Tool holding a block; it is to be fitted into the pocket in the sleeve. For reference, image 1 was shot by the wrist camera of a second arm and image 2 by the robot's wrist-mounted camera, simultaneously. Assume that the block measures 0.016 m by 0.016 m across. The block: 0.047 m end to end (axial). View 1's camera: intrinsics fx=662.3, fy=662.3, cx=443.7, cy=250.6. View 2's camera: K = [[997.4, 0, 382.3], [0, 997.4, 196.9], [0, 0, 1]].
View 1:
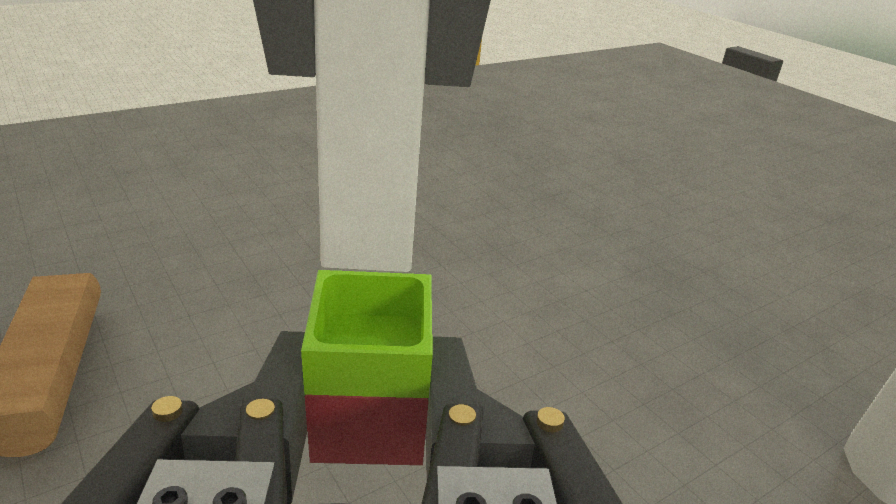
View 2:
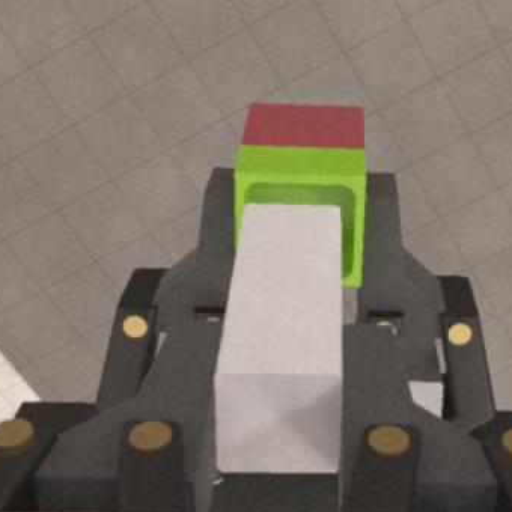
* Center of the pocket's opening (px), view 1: (371, 308)
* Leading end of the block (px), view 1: (369, 244)
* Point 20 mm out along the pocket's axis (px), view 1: (372, 221)
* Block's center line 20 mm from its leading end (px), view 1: (371, 146)
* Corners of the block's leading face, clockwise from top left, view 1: (330, 219), (412, 223), (411, 272), (320, 267)
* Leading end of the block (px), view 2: (292, 246)
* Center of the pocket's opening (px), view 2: (299, 232)
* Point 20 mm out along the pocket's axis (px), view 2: (294, 293)
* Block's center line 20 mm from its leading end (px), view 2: (287, 310)
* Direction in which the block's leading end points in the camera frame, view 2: [-0.04, -0.45, 0.89]
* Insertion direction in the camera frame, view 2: [-0.03, -0.47, 0.88]
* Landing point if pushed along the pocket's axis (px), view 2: (295, 212)
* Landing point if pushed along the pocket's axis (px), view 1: (368, 294)
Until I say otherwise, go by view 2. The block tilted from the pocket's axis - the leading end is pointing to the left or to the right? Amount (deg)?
1° left
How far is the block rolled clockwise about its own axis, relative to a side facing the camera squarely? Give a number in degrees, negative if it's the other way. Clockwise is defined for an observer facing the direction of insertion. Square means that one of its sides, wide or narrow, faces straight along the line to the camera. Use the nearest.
-3
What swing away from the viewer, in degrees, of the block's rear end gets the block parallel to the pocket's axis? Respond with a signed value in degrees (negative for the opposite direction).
1
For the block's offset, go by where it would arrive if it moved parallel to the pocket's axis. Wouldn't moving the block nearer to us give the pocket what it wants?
No
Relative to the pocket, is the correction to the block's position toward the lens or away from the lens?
Away from the lens
